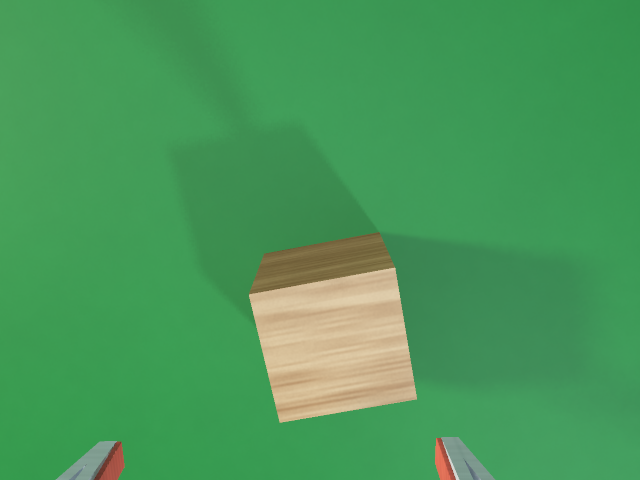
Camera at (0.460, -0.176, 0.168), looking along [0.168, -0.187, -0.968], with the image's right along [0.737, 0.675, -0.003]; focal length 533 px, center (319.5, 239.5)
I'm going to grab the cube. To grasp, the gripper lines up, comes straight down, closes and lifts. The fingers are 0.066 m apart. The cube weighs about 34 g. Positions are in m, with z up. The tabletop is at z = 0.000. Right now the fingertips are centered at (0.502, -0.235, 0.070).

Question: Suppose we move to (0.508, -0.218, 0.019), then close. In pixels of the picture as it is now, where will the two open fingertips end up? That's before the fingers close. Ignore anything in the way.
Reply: (235, 321) and (456, 318)

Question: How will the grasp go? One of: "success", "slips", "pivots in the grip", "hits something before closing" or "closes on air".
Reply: success
